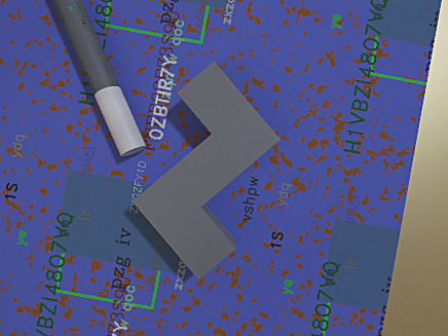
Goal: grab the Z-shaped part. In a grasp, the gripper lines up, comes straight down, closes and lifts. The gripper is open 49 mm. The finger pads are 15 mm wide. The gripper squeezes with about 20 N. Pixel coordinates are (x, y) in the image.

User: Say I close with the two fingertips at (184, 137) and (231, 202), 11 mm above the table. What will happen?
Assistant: It's held firmly, and lifts cleanly.
